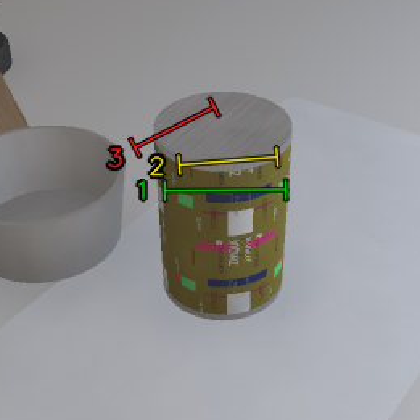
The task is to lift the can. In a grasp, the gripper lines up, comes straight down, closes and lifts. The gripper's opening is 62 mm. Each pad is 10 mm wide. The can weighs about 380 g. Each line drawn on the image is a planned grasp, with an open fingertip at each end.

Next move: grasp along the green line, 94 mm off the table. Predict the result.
It slips out as the fingers close.
